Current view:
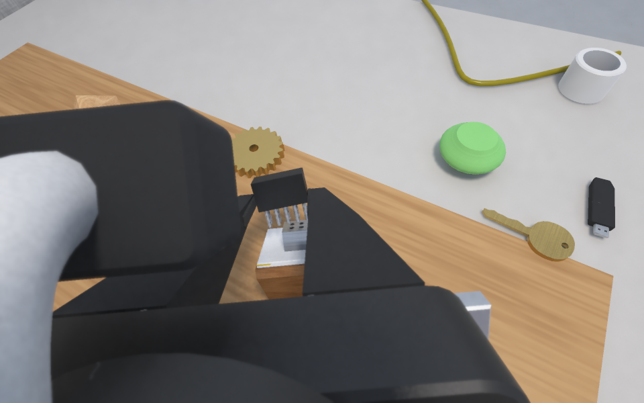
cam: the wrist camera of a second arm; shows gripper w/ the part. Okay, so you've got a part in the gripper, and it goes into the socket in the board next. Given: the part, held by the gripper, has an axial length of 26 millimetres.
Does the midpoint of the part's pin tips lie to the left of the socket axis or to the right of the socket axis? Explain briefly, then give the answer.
Leading end at [289, 221], socket at [310, 224]
Gap along the axis ≈ 2.8 mm
Pushed straight in, it lands at [289, 226]
Its miss has a component of 21.0 px left
Scale that way ≈ 1.86 px/mm
Offset = 21.0 / 1.86 = 11.3 mm
Answer: left
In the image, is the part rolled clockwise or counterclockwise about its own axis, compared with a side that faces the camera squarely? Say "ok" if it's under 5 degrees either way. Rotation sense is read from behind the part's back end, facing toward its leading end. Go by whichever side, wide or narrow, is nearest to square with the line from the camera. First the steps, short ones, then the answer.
Across its leading end, its midline runs from [269, 225] to [309, 217]
Square to the camera, that would run from [268, 226] to [308, 215]
So it's rolled about 9° clockwise
Answer: clockwise
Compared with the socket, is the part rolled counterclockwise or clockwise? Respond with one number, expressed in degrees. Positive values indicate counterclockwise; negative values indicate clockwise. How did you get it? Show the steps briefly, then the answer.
Across its leading end, its midline runs from [269, 225] to [309, 217]
Matched to the socket, that would run from [269, 225] to [309, 217]
So it's rolled about 0°
Answer: 0
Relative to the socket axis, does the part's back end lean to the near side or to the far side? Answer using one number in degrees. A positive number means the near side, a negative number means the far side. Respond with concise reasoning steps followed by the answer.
Leading end at [289, 221]
20 mm back along its center line: [279, 186]
If it were straight, that would be at [284, 185]
The difference has a component of 0.2 px to the near side
At about 0.52 px/mm, that's 0.2 / 0.52 = 0.4 mm
Its back end leans asin(0.4 / 20) = 1° that way, so its leading end points to the far side
Answer: 1
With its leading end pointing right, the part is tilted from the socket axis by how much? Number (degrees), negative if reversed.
7
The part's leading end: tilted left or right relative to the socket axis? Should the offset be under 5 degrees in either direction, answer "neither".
right
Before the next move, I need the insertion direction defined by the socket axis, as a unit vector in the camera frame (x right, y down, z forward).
[0.09, 0.95, 0.31]
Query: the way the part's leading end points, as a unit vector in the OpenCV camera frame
[0.21, 0.92, 0.34]
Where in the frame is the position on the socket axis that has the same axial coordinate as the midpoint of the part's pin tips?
[310, 219]
